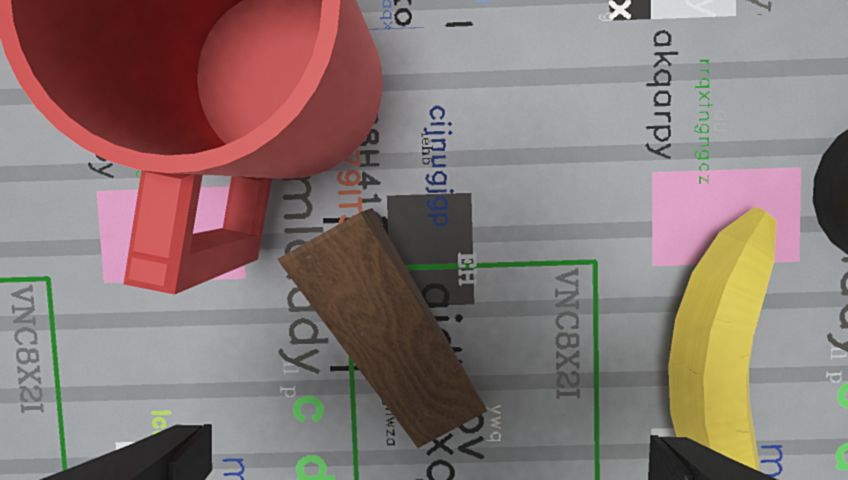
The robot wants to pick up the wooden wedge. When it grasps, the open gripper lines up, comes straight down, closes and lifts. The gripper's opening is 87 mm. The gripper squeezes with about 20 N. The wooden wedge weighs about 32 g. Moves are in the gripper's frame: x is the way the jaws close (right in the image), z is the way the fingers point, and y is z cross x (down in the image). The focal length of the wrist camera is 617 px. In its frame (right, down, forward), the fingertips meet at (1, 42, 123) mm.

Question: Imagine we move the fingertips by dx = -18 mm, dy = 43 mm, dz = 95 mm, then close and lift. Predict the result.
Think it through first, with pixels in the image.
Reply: Open fingertips: (258, 448) and (499, 454)
Their height above the table: 12 mm
Way in: clear.
Between the pads: nothing. They close 6 mm short of it.
Answer: The fingers miss it, and close on air.

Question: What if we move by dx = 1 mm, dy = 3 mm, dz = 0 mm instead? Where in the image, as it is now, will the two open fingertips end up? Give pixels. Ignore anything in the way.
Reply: (215, 461) and (650, 472)

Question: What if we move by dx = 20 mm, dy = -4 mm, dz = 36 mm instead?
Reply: (340, 373) and (680, 381)
